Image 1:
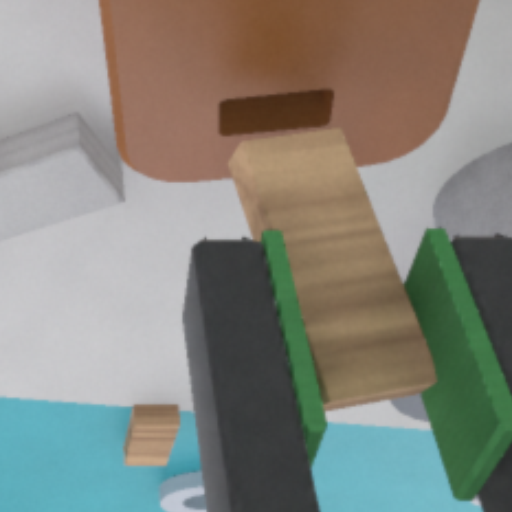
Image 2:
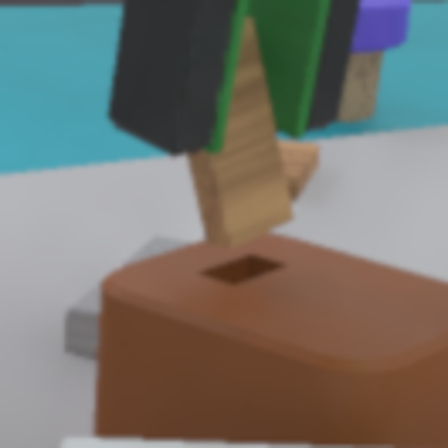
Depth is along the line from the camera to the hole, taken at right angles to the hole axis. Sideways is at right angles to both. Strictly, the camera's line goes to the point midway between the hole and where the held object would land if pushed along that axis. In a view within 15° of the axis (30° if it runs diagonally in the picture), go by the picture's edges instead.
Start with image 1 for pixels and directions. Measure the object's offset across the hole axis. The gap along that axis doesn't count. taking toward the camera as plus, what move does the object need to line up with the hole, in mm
-1 mm
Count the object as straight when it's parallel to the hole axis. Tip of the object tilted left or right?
Left
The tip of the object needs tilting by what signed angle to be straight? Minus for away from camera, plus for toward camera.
-15°
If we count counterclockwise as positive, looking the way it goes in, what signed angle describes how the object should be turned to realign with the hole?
13°
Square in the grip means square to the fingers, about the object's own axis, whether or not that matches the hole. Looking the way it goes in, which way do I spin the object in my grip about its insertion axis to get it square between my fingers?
Counterclockwise
